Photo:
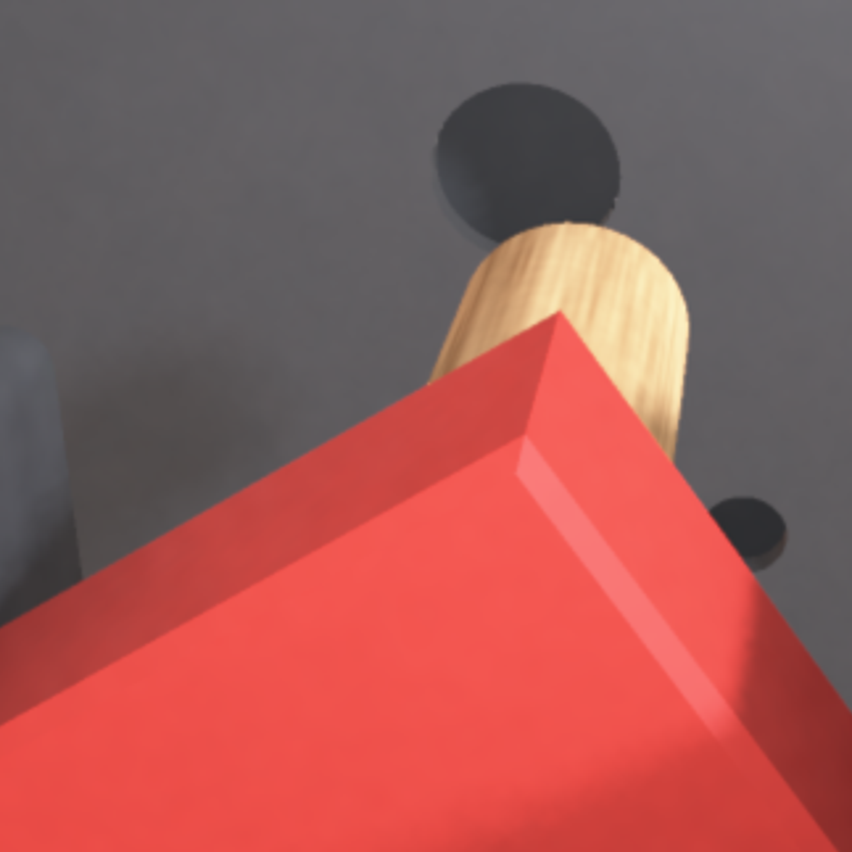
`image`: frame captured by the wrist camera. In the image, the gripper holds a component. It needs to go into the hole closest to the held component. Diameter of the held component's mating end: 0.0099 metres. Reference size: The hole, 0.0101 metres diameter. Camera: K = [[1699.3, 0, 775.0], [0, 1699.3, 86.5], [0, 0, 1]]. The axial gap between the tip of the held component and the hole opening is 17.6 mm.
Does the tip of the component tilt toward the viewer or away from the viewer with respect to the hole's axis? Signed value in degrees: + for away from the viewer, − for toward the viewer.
-1
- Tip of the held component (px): (574, 328)
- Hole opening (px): (525, 173)
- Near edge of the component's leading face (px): (608, 229)
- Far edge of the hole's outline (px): (498, 256)
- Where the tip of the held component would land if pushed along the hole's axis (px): (612, 182)
